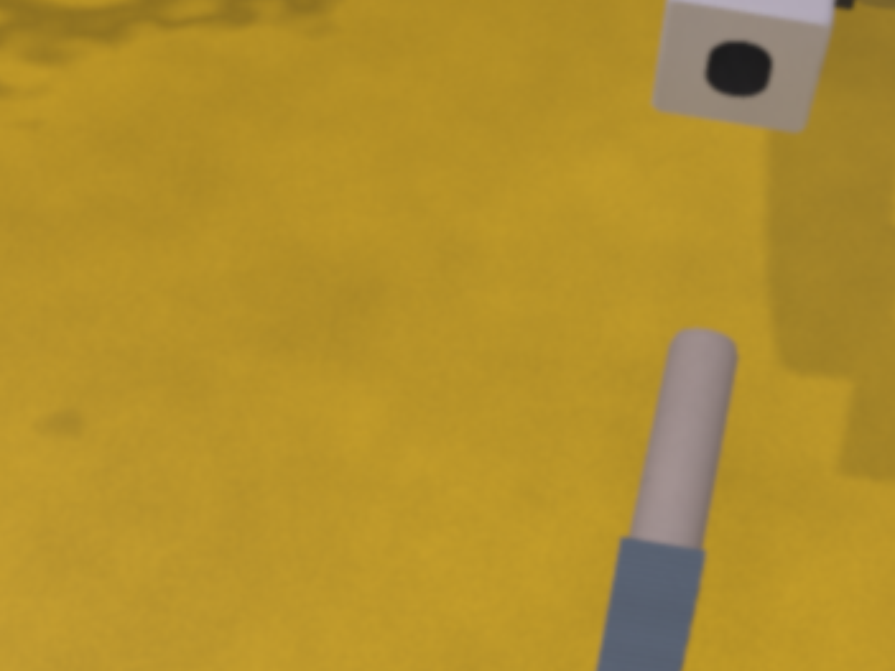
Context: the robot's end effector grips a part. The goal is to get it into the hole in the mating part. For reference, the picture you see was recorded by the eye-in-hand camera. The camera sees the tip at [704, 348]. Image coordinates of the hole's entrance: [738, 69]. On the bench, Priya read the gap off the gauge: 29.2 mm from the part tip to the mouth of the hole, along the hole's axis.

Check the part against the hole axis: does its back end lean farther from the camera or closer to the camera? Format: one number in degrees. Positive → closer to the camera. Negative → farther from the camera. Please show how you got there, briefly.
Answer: If it were straight, the part would be seen about 61° from end-on
It's seen about 65° from end-on
Its back end leans 65 - 61 = 4° farther from the camera, so its tip points closer to the camera
Answer: -4

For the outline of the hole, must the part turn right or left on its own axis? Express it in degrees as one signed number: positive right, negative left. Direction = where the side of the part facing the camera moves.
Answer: +3

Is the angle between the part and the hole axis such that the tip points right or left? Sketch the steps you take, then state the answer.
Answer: Tip at [704, 348]
20 mm back along its center line: [658, 582]
If it were straight, that would be at [676, 578]
The difference has a component of 18.4 px left
At about 13.27 px/mm, that's 18.4 / 13.27 = 1.4 mm
Its back end leans asin(1.4 / 20) = 4° that way, so its tip points right
Answer: right
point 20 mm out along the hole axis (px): [716, 253]
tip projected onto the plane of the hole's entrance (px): [738, 69]
